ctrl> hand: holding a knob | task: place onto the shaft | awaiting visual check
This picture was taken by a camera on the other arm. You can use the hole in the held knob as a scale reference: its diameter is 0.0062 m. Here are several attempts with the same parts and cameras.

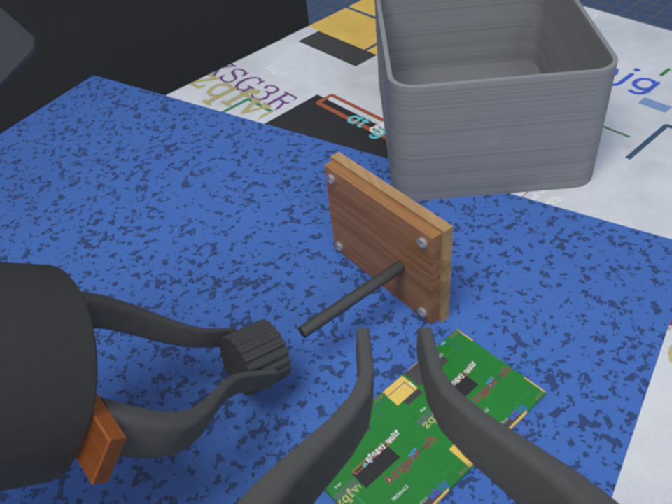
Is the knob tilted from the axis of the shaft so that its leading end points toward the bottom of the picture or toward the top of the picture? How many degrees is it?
down, 8°
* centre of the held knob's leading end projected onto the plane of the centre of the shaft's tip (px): (297, 331)

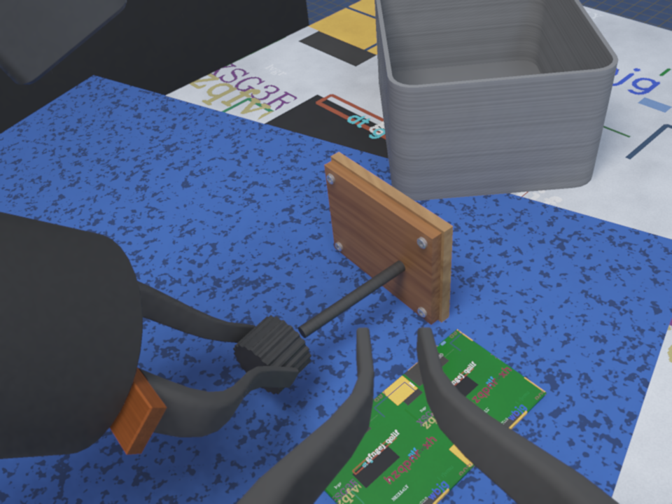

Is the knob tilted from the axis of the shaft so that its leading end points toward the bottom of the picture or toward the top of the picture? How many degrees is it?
up, 9°
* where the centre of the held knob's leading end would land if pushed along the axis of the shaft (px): (301, 330)

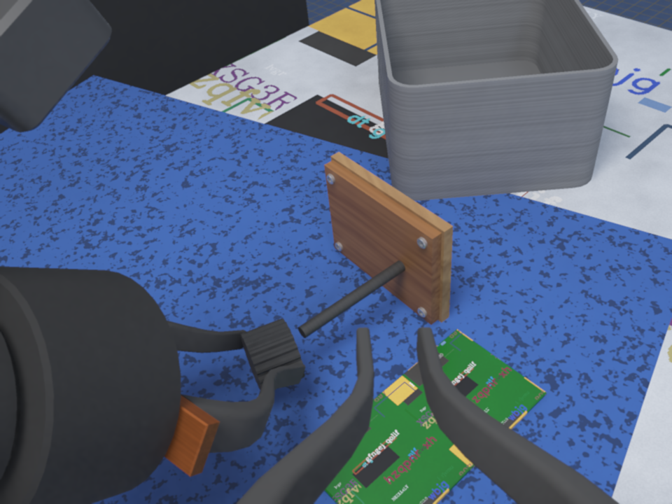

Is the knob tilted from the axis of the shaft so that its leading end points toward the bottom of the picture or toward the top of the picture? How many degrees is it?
down, 13°
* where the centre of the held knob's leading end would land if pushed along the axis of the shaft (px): (305, 339)

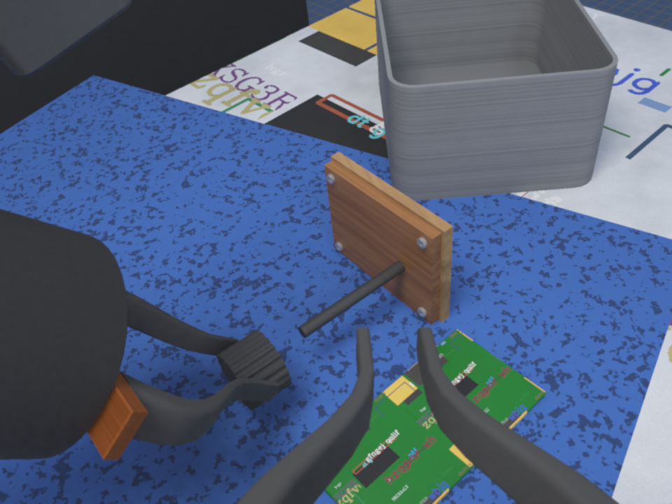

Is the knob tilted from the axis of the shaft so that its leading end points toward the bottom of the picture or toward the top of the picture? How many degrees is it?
0°
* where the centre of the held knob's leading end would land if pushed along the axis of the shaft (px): (305, 335)

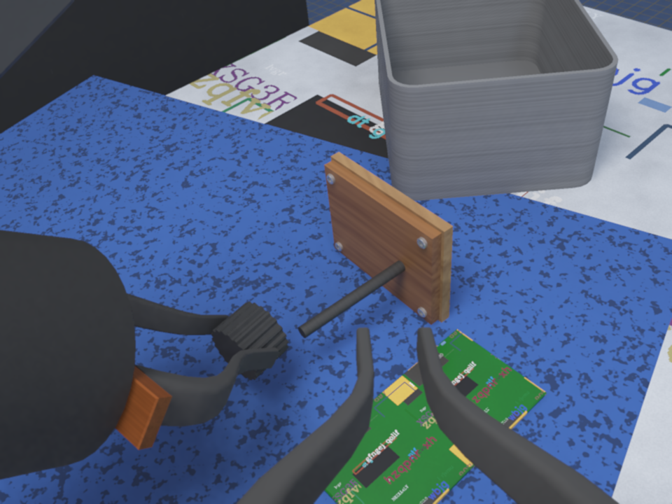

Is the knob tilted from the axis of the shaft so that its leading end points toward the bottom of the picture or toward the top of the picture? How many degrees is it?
up, 8°
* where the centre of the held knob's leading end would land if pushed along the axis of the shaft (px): (287, 312)

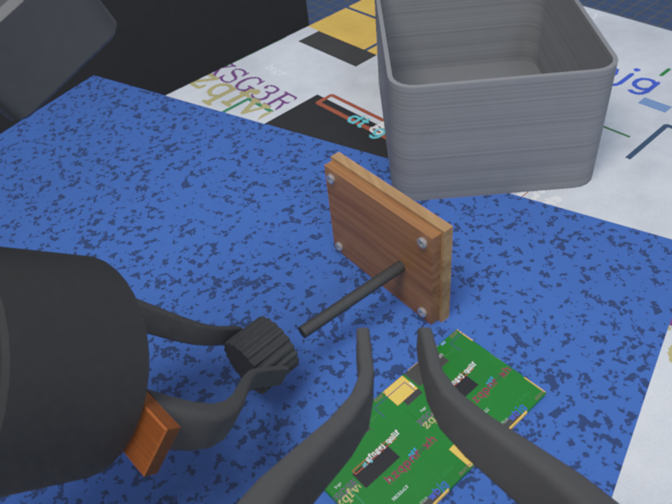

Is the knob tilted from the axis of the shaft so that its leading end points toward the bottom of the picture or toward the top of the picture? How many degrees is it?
up, 4°
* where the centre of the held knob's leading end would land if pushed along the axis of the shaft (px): (296, 329)

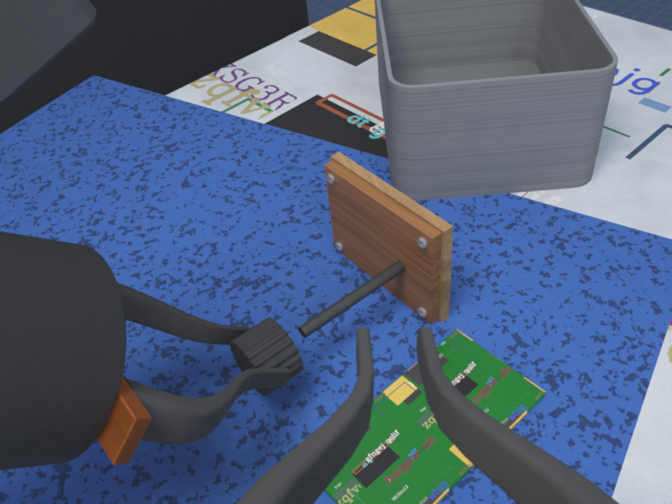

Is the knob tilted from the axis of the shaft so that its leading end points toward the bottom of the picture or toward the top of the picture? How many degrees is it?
0°
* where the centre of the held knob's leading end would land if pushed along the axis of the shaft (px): (301, 332)

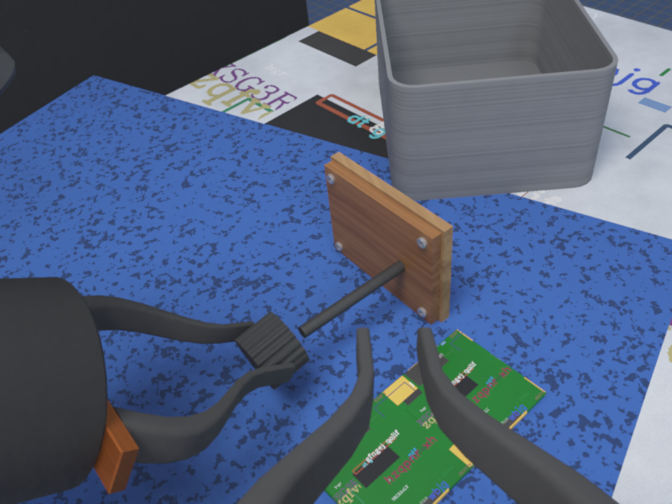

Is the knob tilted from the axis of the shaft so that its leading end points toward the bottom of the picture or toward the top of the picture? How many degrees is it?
up, 6°
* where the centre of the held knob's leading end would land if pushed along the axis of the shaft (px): (300, 329)
